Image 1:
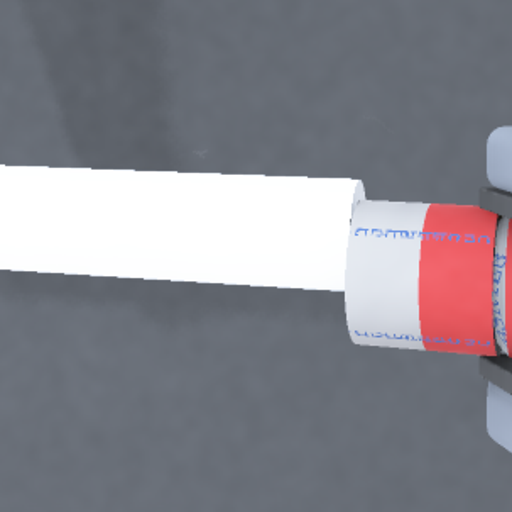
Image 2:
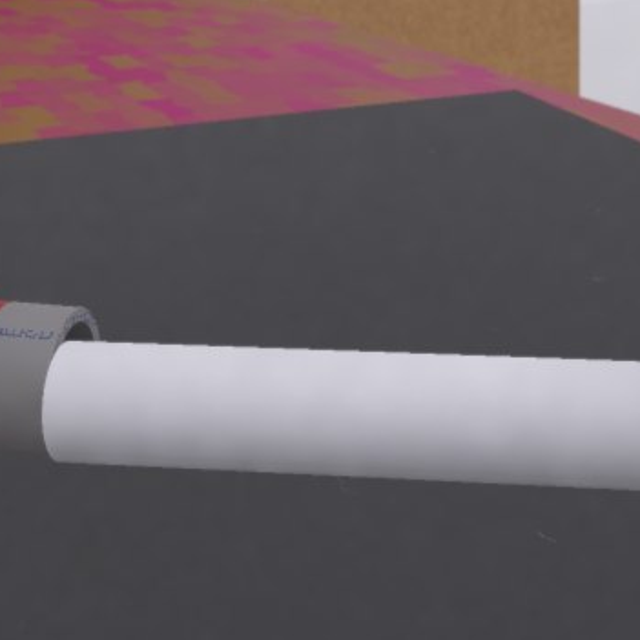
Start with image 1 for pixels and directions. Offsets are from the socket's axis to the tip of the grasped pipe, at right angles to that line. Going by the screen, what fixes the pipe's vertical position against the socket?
Bring it lower

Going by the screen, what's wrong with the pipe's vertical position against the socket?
It's high

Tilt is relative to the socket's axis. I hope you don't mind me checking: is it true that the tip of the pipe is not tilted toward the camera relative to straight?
Yes

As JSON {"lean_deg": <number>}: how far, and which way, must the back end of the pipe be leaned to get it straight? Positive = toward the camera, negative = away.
{"lean_deg": -3}
